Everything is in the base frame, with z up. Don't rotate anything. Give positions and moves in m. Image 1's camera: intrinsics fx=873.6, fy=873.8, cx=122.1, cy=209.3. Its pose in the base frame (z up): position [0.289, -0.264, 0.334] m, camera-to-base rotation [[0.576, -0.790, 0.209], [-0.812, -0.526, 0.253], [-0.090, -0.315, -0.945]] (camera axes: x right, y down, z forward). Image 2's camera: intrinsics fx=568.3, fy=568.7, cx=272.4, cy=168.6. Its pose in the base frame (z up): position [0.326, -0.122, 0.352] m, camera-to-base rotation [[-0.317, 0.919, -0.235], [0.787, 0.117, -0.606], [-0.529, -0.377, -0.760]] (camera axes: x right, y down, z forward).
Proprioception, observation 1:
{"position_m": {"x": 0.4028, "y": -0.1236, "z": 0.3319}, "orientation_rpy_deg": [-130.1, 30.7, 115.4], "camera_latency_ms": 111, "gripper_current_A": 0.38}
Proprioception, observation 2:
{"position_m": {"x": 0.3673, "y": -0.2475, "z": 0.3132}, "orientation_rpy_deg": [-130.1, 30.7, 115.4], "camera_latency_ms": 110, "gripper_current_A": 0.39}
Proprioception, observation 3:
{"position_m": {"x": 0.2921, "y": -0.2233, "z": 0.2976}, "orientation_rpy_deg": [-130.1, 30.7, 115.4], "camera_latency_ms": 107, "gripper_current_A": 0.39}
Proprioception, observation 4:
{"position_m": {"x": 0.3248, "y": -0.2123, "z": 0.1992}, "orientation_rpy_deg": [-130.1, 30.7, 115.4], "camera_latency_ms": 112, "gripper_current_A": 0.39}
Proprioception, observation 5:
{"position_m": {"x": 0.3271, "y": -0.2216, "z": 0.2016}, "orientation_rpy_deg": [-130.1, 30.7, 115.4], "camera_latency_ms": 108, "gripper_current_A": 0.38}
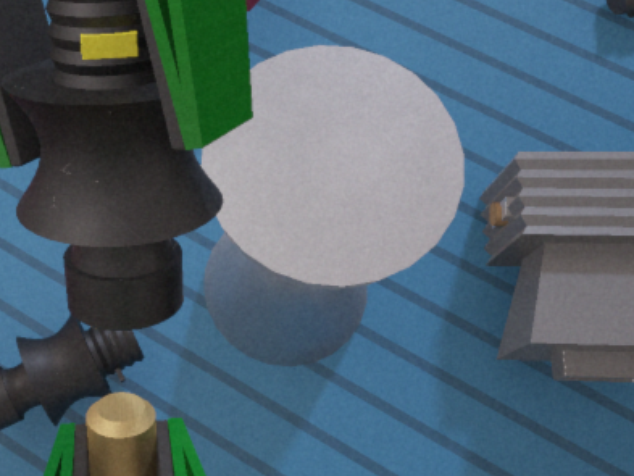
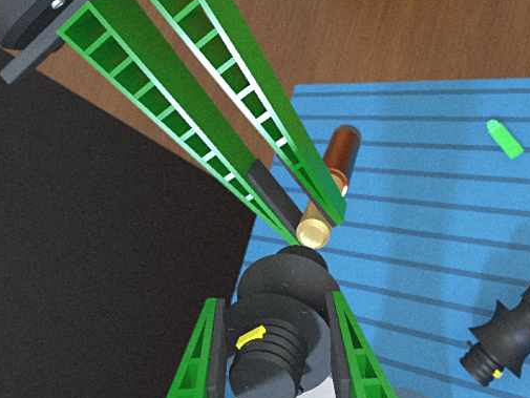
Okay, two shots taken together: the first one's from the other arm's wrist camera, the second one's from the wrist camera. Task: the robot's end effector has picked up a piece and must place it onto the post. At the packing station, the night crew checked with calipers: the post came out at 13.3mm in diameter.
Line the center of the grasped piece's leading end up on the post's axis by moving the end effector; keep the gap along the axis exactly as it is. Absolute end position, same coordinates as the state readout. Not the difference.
{"x": 0.3254, "y": -0.2207, "z": 0.2026}
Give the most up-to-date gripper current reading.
0.38 A
